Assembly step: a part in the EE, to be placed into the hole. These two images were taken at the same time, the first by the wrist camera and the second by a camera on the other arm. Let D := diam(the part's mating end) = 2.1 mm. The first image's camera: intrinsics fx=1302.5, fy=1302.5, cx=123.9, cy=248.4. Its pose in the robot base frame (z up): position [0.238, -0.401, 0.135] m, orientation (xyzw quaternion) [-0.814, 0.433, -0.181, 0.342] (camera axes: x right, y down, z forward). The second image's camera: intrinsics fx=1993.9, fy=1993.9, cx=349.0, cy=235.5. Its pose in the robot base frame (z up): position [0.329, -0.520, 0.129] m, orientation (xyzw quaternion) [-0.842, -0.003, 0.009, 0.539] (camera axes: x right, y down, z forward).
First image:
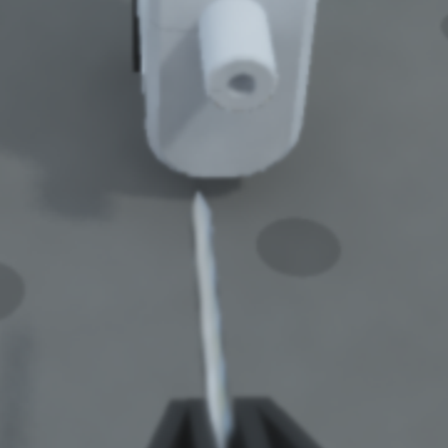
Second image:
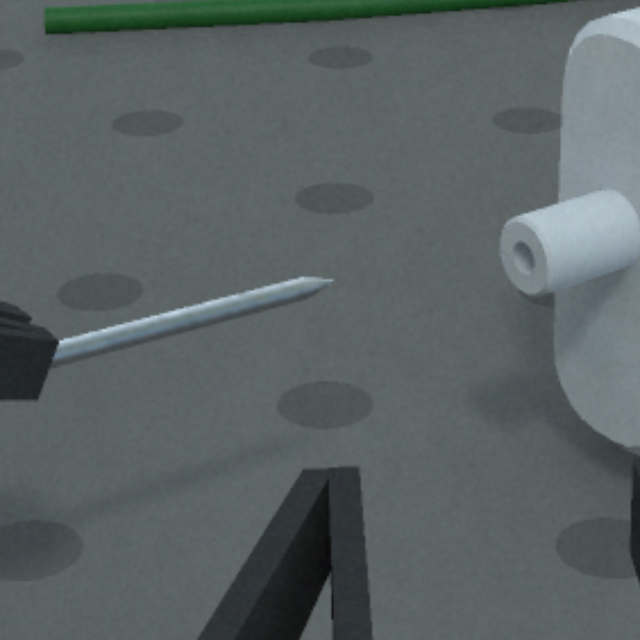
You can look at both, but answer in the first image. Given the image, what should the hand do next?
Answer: Tilt the part's back end 2.2° to the far side, pivoting on its tip. Move the part 6.0 mm right and 1.3 mm to the far side. Then slide it straight in.
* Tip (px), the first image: (198,193)
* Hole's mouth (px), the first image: (241,85)
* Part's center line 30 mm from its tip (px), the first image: (218,422)
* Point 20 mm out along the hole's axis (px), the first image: (260,207)
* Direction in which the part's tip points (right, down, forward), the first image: [-0.02, -0.67, 0.74]
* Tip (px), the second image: (332,280)
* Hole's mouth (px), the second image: (523,258)
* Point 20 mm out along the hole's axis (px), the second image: (353,313)
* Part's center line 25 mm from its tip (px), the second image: (94,344)
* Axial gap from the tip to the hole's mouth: 18.1 mm
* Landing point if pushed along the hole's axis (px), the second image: (484,233)
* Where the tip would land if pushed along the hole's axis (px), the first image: (187,84)
